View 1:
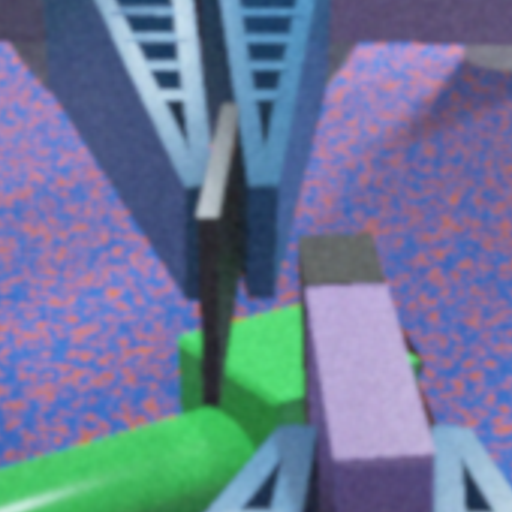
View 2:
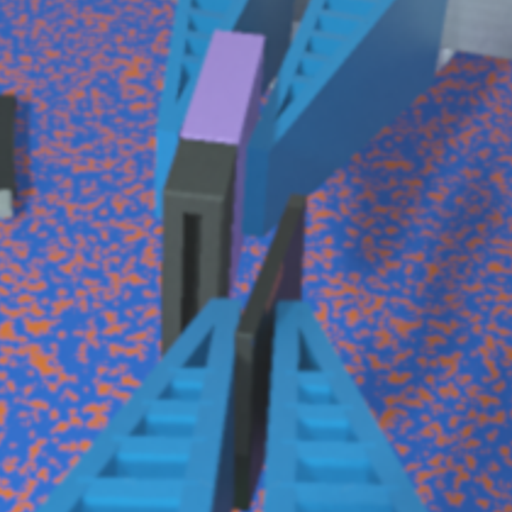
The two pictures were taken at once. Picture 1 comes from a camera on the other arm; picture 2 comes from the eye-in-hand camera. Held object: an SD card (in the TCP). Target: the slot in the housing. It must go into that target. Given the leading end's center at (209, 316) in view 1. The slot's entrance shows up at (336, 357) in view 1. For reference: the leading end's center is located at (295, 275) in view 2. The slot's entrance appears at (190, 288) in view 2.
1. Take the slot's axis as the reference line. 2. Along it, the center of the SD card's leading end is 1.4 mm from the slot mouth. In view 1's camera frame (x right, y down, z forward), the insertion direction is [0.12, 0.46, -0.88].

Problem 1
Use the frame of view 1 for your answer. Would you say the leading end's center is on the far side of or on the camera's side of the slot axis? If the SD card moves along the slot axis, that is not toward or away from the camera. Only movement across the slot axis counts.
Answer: Camera's side
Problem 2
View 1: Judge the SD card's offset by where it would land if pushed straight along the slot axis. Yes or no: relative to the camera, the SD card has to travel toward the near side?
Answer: No
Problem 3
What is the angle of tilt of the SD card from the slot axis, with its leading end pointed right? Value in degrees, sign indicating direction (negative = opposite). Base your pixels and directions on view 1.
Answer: -6
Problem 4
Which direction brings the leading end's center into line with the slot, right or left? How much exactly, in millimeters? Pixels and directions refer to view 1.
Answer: 13 mm right
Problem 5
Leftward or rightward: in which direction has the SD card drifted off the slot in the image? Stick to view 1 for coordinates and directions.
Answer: Leftward
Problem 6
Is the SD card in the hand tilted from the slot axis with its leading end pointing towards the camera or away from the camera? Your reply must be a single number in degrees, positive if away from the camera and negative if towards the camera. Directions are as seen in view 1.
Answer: 5
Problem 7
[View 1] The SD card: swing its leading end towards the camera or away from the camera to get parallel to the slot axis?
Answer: Towards
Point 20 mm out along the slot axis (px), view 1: (323, 286)
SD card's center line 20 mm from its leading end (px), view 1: (224, 234)
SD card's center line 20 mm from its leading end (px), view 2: (264, 363)
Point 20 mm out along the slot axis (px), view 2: (163, 390)
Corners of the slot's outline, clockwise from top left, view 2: (183, 212), (201, 214), (196, 358), (179, 356)
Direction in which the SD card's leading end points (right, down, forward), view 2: [0.14, -0.50, 0.85]
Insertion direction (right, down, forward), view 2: [0.05, -0.59, 0.81]
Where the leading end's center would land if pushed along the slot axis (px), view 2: (296, 269)
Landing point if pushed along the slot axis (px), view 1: (209, 322)
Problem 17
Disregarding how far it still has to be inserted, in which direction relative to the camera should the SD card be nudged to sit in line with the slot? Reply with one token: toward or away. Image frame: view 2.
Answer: away
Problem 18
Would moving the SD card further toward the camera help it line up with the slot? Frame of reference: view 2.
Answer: No
